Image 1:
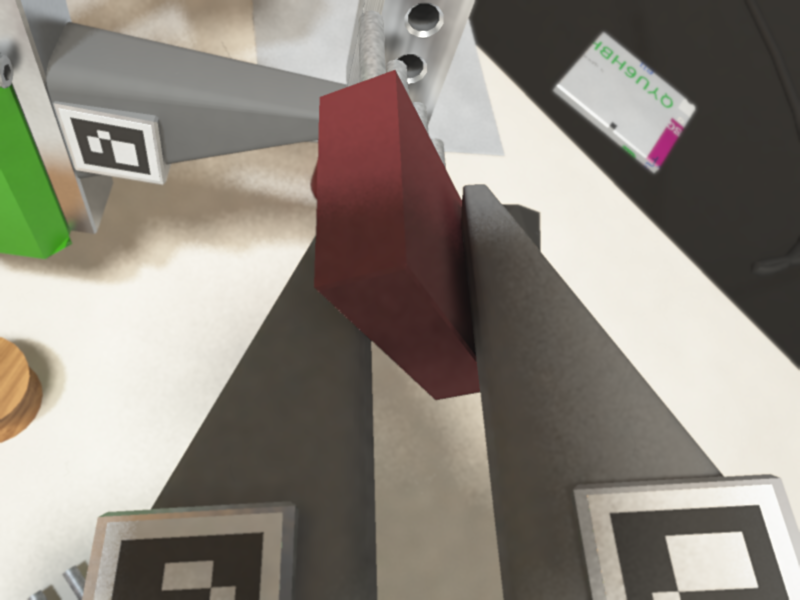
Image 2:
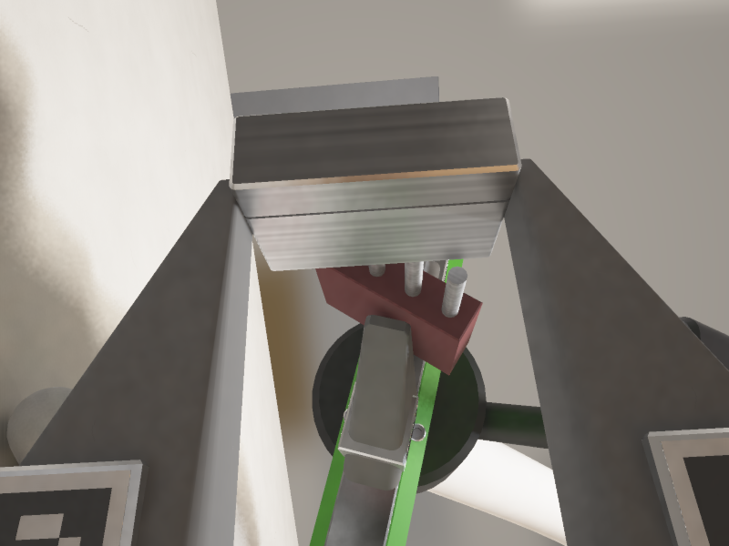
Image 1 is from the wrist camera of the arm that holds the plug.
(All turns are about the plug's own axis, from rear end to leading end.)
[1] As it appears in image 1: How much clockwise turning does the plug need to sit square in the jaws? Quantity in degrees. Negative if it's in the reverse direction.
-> 19
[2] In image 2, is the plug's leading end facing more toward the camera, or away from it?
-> Toward
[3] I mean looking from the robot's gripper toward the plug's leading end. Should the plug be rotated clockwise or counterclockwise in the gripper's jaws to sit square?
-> Clockwise
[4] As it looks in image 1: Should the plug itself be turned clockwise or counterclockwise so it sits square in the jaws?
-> Clockwise
